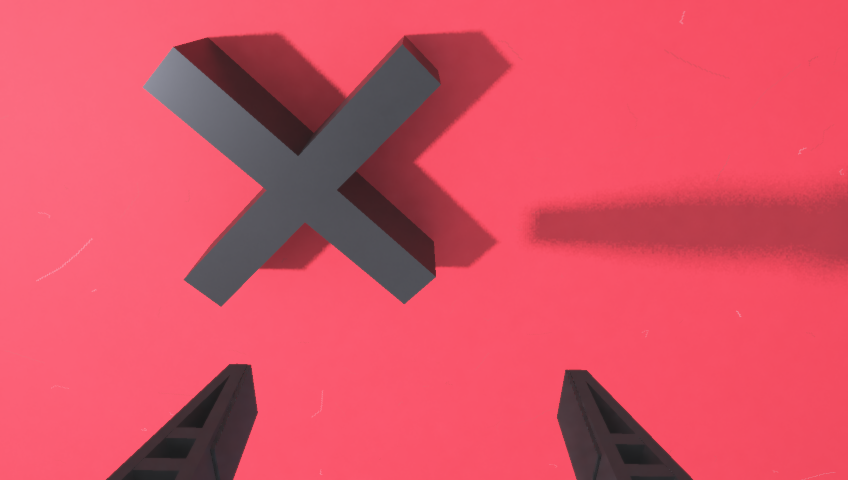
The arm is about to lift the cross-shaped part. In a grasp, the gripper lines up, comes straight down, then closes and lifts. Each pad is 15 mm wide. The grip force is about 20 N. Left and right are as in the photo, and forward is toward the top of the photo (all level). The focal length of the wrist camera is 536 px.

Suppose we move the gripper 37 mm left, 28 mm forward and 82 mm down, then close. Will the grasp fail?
No

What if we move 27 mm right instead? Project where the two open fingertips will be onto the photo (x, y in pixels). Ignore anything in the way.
(363, 387) and (667, 392)

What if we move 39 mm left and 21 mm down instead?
(136, 338) and (406, 342)

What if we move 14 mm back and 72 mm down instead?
(312, 287) and (511, 291)
